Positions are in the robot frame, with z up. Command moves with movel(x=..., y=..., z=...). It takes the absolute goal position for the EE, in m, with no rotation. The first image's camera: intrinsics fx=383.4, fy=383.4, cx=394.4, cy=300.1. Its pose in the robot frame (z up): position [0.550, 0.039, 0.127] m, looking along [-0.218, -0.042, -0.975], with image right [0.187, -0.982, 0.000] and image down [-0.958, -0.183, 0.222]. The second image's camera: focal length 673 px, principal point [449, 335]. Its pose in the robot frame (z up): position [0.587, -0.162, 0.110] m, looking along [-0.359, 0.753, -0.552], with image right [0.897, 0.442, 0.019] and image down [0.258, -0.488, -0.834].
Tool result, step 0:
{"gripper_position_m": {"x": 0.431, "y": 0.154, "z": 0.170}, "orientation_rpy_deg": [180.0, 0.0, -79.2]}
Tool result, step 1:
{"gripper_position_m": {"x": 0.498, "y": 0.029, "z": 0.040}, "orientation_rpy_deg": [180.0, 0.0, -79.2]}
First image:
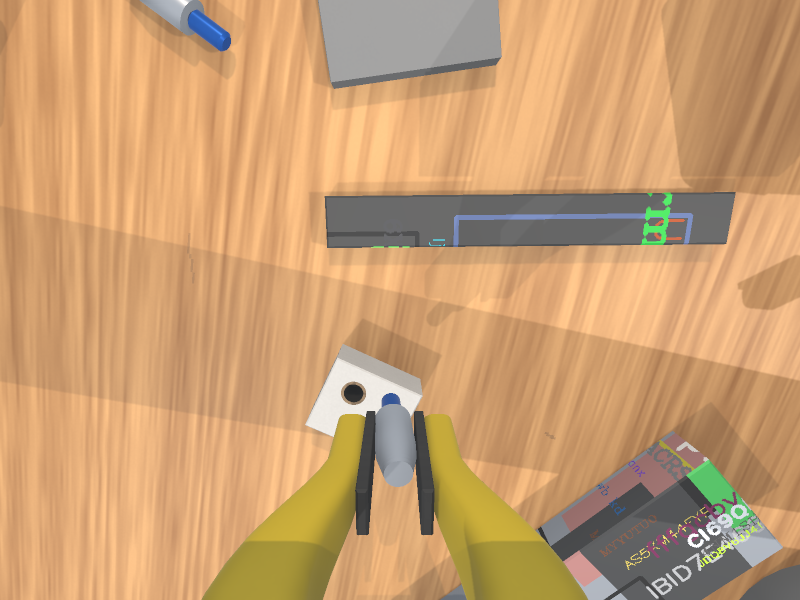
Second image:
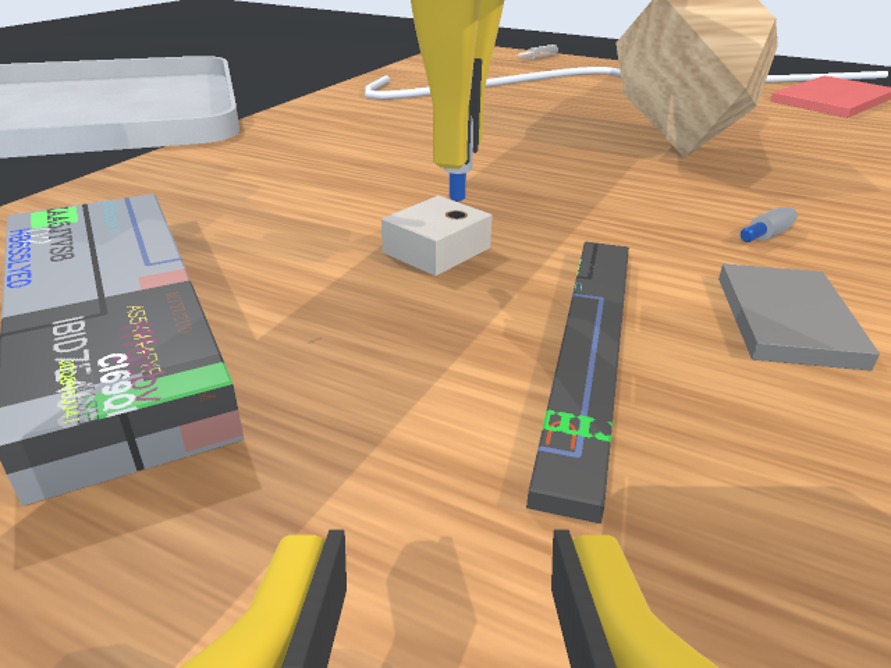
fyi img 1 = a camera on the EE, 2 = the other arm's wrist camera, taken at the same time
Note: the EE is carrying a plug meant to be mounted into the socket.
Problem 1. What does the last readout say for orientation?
[180.0, 0.0, -79.2]
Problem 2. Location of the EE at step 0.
{"x": 0.431, "y": 0.154, "z": 0.170}
